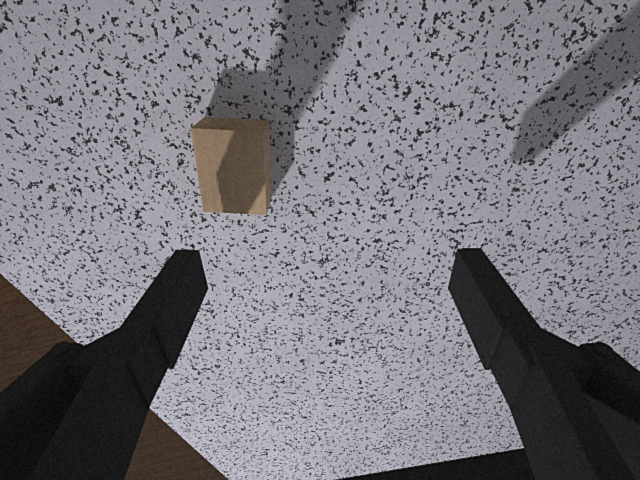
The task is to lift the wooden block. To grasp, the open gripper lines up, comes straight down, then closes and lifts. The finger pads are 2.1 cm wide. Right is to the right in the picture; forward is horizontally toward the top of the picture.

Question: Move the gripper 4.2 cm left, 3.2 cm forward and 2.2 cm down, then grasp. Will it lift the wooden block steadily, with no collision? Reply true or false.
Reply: false
